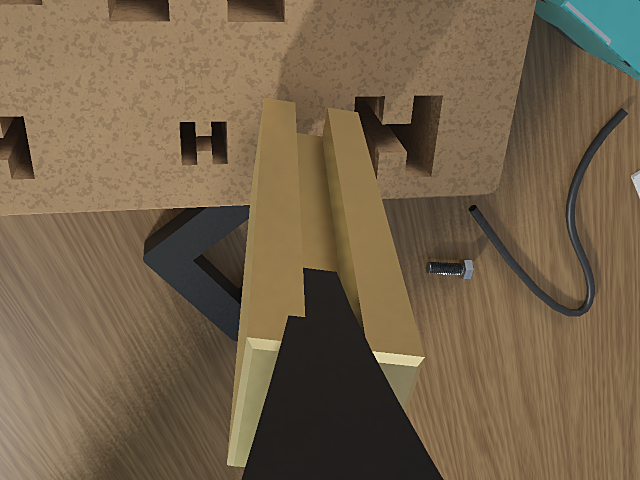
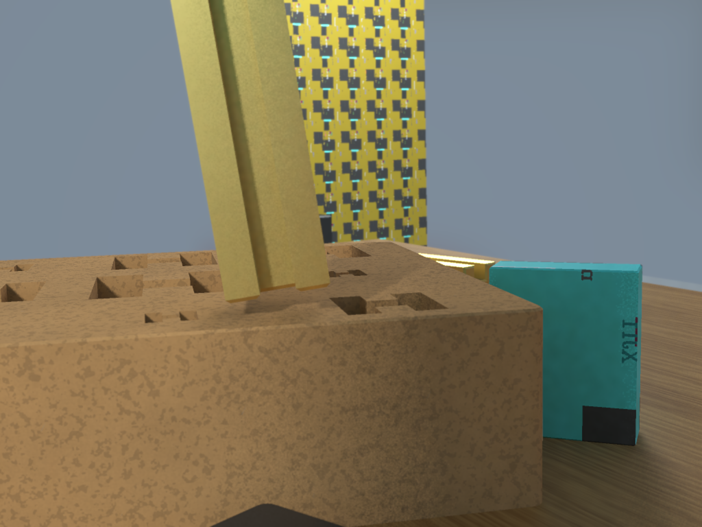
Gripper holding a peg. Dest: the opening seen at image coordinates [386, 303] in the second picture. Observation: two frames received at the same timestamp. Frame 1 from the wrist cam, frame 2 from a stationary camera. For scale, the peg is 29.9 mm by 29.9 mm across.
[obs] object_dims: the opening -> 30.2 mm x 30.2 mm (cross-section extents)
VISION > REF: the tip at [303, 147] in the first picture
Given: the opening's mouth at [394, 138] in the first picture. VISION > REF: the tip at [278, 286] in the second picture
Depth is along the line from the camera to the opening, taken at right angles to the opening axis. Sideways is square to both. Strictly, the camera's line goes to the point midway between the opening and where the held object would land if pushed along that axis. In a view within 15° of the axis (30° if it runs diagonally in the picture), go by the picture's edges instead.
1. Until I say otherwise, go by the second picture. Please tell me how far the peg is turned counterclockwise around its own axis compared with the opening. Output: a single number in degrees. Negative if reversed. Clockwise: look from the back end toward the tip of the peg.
-7.5

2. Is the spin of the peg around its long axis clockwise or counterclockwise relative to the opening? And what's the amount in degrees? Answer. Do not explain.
Clockwise, 7.5 deg

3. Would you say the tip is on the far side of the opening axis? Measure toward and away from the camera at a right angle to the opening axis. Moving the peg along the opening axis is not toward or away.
No

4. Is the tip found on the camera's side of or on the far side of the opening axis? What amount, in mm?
Camera's side, 5 mm

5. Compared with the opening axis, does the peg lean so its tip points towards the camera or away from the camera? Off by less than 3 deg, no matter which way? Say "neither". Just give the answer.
neither

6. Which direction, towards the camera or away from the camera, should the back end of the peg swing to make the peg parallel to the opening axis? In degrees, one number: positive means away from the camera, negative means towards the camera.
1.0
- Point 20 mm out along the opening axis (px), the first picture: [411, 162]
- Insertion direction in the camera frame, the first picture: [-0.17, -0.51, 0.84]
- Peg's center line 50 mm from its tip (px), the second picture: [249, 118]
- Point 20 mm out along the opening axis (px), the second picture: [385, 237]
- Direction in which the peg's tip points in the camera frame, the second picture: [0.16, 0.98, 0.16]
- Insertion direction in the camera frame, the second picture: [0.02, 0.99, 0.14]
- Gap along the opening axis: 7 mm
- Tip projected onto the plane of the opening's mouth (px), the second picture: [279, 309]
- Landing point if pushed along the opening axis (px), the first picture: [300, 139]

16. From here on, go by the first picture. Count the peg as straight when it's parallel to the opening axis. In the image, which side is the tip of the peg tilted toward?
Right

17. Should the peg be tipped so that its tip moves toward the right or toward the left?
Its tip should move toward the left.
